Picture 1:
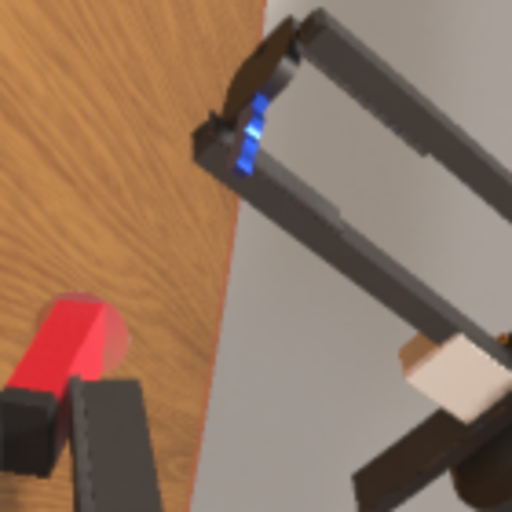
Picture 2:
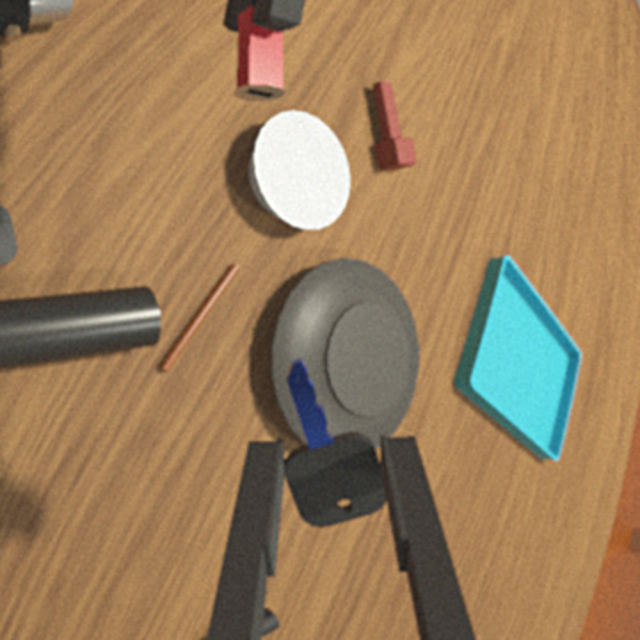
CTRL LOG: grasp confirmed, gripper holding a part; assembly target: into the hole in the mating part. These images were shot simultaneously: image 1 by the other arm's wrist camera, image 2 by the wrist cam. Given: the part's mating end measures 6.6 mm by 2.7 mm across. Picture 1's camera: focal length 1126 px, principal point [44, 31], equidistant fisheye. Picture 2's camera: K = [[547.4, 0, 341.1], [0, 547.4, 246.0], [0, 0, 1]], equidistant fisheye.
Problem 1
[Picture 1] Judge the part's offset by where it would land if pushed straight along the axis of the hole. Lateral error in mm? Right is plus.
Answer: 11.7 mm
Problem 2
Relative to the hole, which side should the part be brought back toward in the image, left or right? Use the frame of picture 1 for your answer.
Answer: Left
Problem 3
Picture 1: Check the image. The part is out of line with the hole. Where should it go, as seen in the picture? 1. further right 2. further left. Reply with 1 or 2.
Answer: 2
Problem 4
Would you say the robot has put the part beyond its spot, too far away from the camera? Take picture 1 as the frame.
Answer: No
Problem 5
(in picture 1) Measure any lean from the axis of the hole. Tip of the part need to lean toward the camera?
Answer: Yes
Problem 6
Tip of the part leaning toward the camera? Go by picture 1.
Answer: No
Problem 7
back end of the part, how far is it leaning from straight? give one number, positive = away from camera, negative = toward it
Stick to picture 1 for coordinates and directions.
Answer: -17°
